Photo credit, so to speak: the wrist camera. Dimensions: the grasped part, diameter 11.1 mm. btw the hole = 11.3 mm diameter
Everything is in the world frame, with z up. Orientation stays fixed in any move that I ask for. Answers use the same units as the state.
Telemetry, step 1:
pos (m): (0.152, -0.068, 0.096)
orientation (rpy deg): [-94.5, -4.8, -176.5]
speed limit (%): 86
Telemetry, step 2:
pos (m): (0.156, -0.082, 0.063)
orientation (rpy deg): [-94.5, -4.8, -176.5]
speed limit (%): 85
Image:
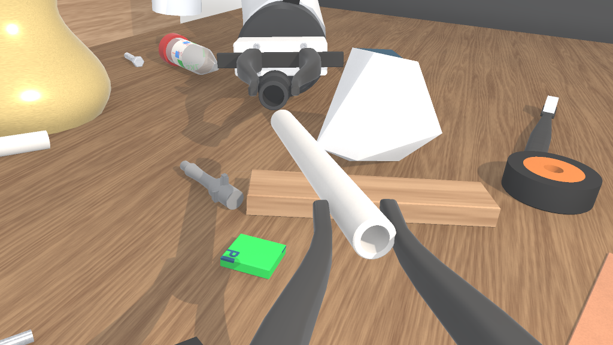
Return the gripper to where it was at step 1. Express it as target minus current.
(-0.004, 0.014, 0.033)
